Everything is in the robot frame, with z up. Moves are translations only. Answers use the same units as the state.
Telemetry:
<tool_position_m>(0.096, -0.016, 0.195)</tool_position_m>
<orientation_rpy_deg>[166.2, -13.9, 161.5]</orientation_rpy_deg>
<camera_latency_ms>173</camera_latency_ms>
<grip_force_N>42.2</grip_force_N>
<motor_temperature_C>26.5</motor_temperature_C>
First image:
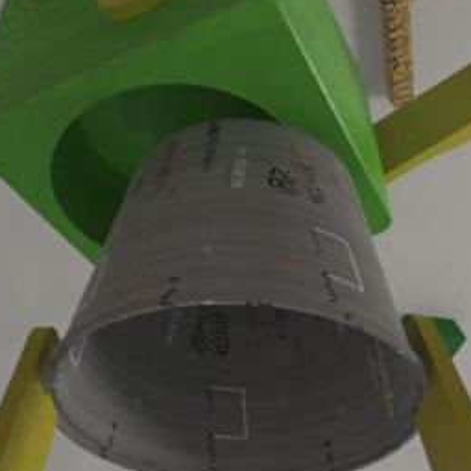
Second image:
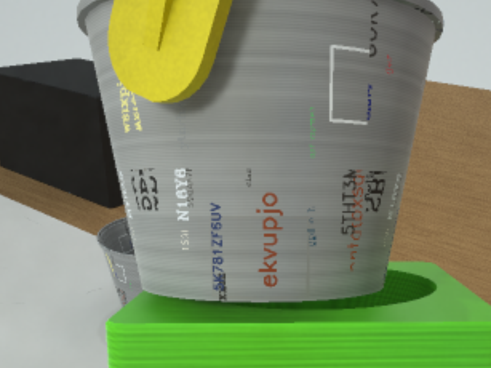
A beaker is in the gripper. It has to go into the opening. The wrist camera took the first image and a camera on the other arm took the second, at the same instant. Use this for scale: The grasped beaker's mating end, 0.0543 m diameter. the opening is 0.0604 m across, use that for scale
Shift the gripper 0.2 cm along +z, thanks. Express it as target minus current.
(0.000, 0.000, 0.002)
